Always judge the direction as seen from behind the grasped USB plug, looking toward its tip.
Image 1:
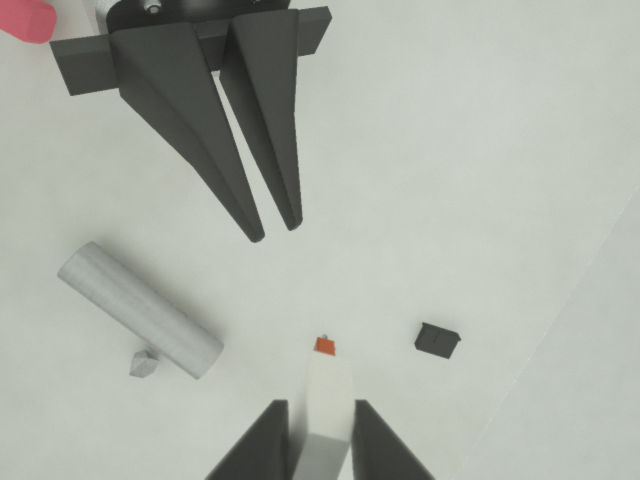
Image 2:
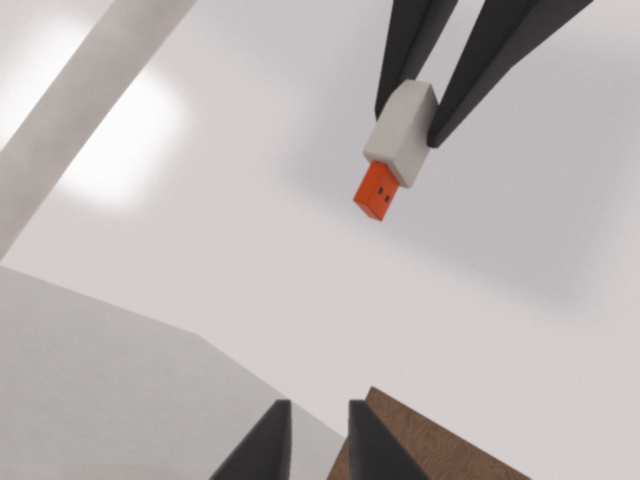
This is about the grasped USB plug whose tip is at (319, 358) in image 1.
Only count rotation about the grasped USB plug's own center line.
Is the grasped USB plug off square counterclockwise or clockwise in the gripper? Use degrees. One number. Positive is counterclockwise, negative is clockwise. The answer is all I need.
-17
